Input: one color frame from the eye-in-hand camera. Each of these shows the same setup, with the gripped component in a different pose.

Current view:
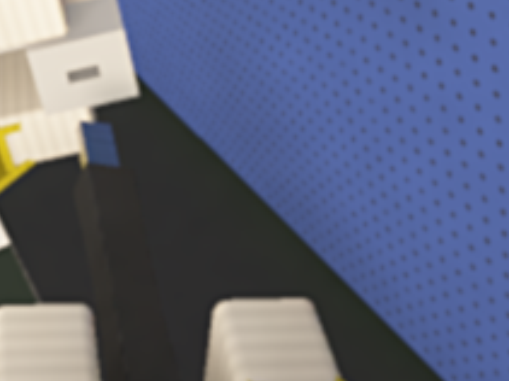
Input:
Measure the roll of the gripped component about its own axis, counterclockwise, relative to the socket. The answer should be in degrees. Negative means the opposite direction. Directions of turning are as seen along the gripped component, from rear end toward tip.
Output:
-30
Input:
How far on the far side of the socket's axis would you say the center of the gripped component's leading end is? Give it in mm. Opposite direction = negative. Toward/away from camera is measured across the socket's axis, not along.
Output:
-2

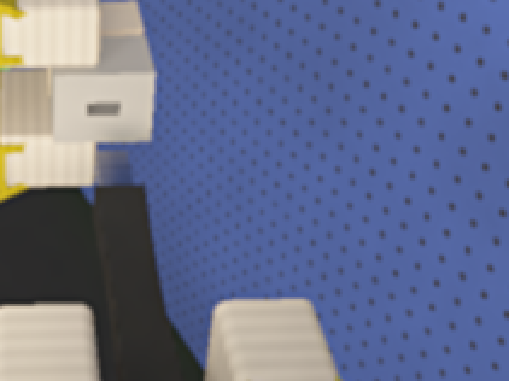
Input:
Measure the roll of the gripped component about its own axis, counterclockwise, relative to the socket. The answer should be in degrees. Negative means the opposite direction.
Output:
0
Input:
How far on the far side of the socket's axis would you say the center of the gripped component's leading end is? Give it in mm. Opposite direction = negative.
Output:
0

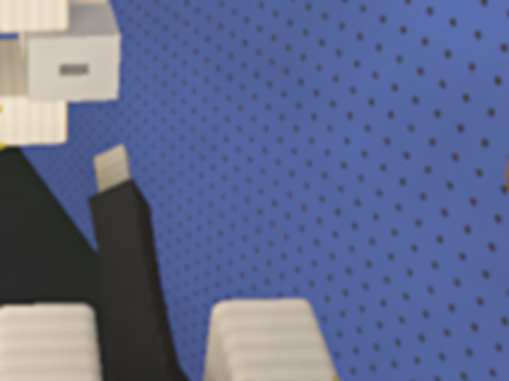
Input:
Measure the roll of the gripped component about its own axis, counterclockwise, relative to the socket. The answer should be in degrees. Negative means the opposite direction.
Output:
29
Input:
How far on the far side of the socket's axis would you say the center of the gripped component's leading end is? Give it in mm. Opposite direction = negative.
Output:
-1

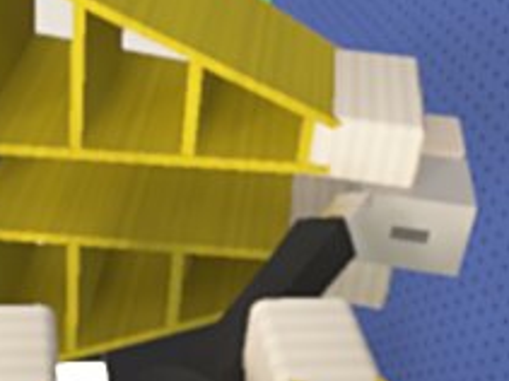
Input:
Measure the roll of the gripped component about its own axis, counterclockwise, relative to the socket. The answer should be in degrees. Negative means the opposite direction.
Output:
27
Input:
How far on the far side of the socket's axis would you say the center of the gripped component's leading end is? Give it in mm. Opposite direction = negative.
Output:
-8

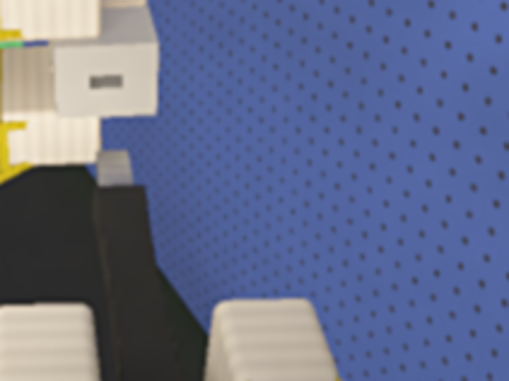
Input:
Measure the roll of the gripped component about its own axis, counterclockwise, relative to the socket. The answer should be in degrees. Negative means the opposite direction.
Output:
-2
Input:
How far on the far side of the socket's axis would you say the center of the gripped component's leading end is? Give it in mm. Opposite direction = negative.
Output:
5
